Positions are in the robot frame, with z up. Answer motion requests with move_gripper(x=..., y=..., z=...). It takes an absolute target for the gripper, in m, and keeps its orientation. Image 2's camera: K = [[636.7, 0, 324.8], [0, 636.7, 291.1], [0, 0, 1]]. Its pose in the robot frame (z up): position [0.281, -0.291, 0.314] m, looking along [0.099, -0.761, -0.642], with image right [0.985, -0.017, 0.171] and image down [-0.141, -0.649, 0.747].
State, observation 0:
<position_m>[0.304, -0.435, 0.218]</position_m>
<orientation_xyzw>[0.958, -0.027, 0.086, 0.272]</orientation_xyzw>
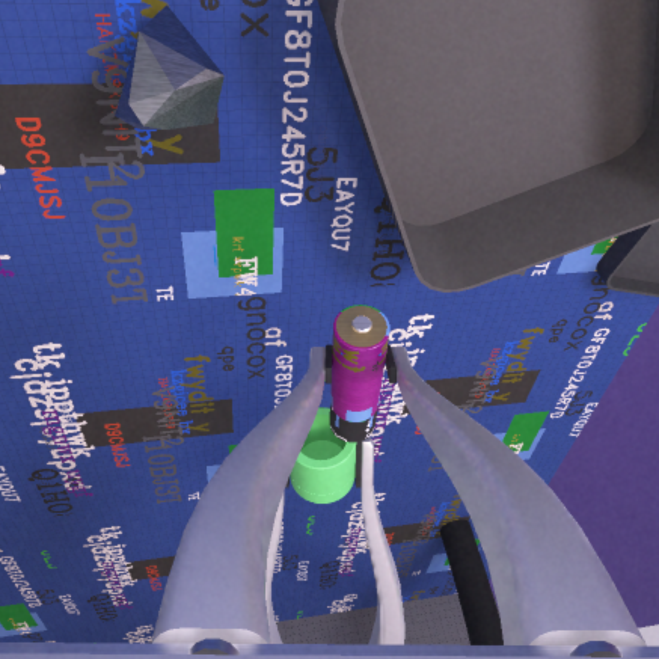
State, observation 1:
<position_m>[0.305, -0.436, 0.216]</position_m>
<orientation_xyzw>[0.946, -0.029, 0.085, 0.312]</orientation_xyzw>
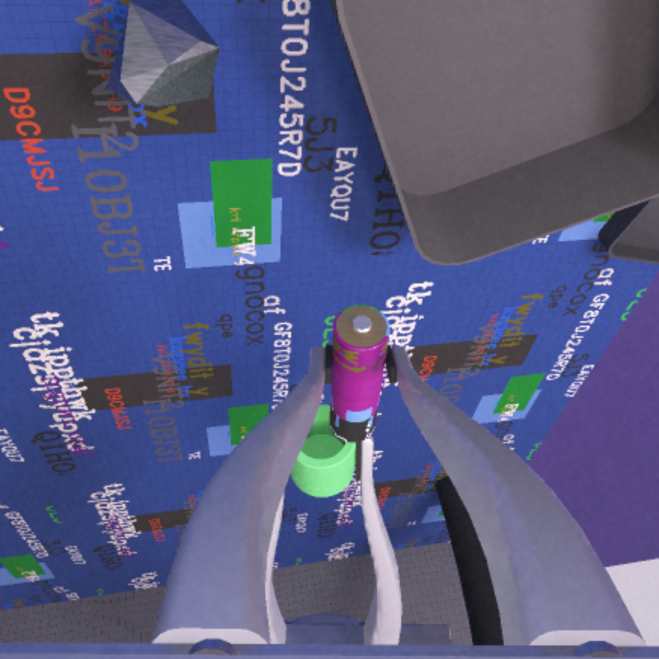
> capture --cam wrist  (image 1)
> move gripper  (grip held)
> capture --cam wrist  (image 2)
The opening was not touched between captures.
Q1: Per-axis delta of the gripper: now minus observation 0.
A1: [0.001, -0.001, -0.002]
